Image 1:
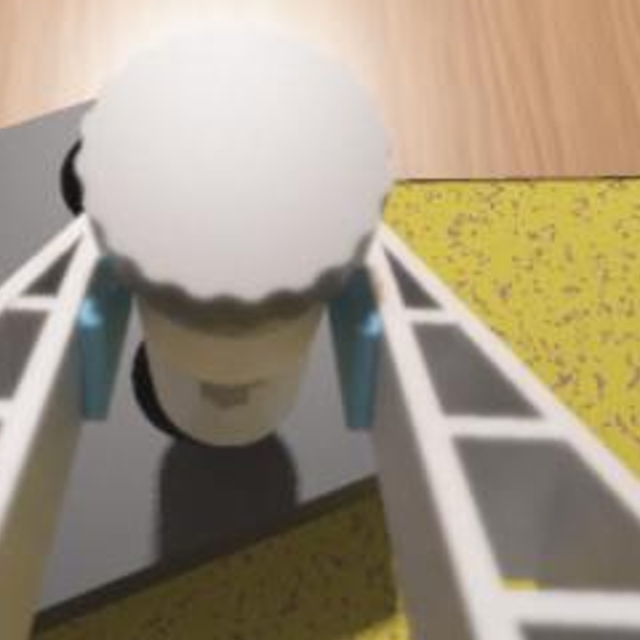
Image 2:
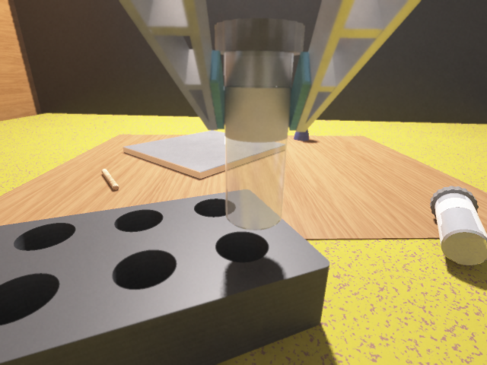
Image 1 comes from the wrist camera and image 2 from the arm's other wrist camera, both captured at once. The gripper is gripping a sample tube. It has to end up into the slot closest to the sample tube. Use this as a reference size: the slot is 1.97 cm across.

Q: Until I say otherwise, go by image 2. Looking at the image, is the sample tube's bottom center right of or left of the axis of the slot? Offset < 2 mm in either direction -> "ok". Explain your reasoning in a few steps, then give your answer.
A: Bottom at [253, 217], slot at [242, 245]
Gap along the axis ≈ 14.1 mm
Pushed straight in, it lands at [252, 252]
Its miss has a component of 10.6 px right
Scale that way ≈ 2.78 px/mm
Offset = 10.6 / 2.78 = 3.8 mm
Answer: Right
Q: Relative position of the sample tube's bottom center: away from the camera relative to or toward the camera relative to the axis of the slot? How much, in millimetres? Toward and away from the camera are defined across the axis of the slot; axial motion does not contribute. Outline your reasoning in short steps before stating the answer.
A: Image 2: bottom at [253, 217], slot at [242, 245]
Image 1: bottom at [227, 373], slot at [200, 373]
Let g be the gap along the axis, d the offset away from image 2's camera, and s the offset to the right in image 2
s ≈ 3.8 mm
In image 2 it looks 9.3 mm out along the axis: 0.83 g + 0.56 d - 0.01 s = 9.3
In image 1 it looks -0.2 mm out along the axis: 0.29 g + 0.95 d - 0.1 s = -0.2
Solving: g = 14.0 mm, d = -4.1 mm
Answer: 4.1 mm toward
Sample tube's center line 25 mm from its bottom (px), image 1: [230, 302]
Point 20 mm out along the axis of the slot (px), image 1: [198, 325]
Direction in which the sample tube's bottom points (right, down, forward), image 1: [0.00, 0.44, 0.90]
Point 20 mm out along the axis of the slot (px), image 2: [242, 195]
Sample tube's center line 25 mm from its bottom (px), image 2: [255, 143]
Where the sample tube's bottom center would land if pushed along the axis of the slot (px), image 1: [226, 402]
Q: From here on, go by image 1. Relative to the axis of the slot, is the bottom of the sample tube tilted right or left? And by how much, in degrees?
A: 0°
